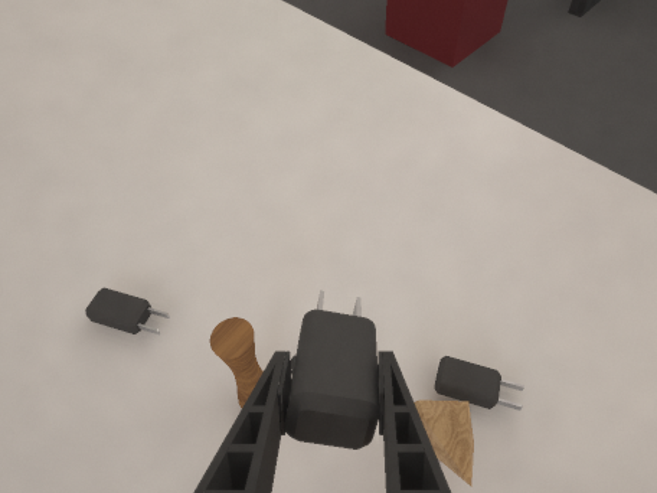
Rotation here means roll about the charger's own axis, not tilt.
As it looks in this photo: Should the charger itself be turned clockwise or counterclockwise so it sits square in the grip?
counterclockwise
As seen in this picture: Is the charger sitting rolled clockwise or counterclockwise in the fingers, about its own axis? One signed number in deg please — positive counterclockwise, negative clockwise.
-12
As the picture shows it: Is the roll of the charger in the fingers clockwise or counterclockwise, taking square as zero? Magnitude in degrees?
12° clockwise
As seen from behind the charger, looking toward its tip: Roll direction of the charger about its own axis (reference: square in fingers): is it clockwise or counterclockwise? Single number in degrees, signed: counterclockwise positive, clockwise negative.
-12
